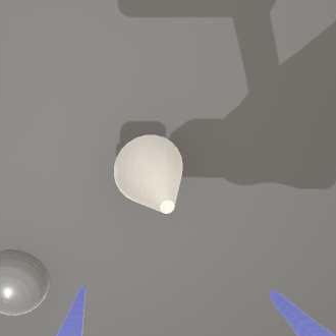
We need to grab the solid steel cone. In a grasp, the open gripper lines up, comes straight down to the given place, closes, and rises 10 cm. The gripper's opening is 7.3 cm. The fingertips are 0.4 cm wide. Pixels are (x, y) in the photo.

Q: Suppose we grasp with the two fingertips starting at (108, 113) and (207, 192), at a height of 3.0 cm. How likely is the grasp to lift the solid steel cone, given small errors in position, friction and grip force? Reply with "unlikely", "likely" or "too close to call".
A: unlikely
